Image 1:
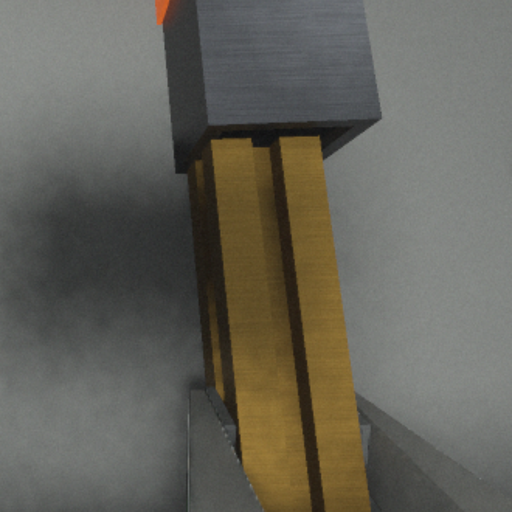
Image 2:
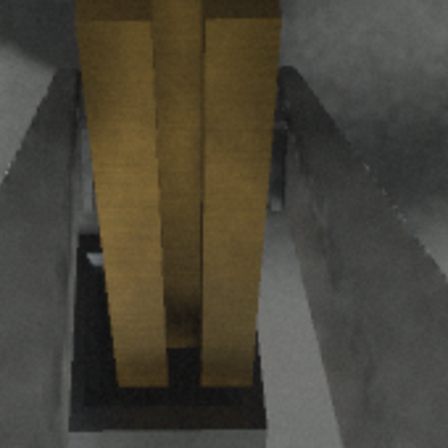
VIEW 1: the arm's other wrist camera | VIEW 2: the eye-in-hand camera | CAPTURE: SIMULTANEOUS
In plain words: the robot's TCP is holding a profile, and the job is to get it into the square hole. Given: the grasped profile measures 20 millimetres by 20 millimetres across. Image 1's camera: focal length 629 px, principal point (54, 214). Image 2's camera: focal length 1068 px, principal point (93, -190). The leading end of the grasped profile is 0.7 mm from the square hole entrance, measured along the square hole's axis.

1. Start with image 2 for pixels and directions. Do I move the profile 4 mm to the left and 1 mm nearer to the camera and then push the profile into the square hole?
Yes. It's already straight, so go ahead.
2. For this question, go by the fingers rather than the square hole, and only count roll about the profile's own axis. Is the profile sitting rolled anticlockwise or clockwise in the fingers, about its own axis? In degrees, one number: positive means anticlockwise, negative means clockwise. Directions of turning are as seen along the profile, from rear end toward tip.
-1
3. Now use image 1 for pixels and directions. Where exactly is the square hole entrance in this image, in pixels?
(266, 149)
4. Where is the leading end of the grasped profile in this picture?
(248, 154)
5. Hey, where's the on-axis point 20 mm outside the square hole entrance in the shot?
(278, 249)
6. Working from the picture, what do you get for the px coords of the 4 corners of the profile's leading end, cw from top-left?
(211, 139), (319, 136), (279, 167), (186, 170)
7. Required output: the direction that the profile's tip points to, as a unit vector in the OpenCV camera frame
[-0.04, -0.98, 0.22]
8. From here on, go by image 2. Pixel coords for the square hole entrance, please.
(159, 325)
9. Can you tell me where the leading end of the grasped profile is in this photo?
(182, 318)
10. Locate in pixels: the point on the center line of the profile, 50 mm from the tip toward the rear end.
(178, 143)
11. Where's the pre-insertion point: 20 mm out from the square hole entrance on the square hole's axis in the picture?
(156, 264)
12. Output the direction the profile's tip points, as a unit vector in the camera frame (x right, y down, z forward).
[0.06, 0.75, 0.65]
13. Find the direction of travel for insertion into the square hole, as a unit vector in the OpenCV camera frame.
[0.07, 0.75, 0.65]
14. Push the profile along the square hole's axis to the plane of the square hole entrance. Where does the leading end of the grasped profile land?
(182, 320)
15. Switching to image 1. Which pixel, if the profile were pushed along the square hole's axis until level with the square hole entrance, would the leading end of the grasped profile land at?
(247, 151)
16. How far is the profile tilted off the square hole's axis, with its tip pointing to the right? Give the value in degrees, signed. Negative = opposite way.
0
